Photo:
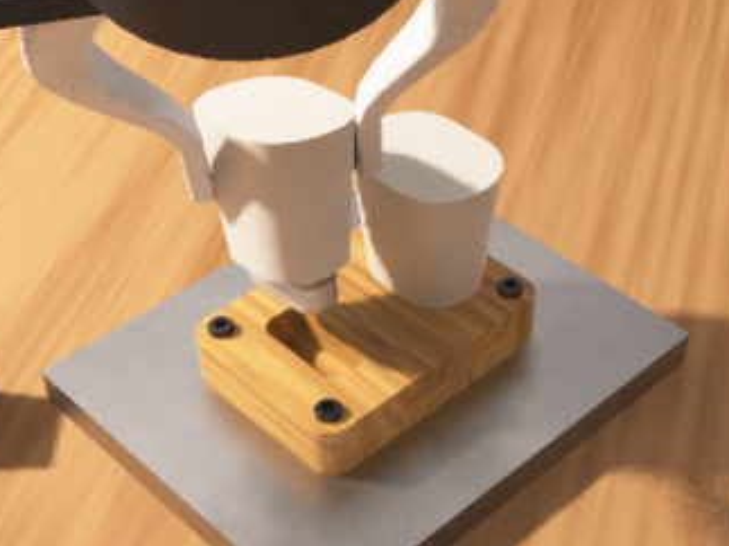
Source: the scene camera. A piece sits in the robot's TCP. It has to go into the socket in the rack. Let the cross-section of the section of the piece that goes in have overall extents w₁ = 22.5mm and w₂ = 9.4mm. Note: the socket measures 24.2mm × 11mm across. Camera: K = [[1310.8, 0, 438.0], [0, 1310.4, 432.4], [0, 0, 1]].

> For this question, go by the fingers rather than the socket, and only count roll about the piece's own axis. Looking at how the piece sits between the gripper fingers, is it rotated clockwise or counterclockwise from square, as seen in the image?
Counterclockwise
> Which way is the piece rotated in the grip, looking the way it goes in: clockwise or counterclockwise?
counterclockwise
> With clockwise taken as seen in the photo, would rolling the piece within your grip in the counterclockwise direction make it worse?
Yes
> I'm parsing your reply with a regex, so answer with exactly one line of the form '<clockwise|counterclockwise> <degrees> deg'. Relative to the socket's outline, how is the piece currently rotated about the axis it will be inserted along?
clockwise 4 deg
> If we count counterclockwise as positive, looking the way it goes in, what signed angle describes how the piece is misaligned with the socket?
-4°
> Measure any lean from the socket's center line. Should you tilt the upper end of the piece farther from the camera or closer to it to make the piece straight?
closer
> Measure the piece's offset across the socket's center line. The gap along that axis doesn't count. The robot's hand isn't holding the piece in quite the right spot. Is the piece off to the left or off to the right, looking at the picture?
It's off to the left.
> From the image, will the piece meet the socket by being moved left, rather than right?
No
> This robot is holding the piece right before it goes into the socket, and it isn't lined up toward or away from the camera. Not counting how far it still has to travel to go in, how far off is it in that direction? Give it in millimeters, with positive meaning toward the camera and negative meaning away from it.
-4.4 mm
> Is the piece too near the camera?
No
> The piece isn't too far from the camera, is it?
Yes, it is.
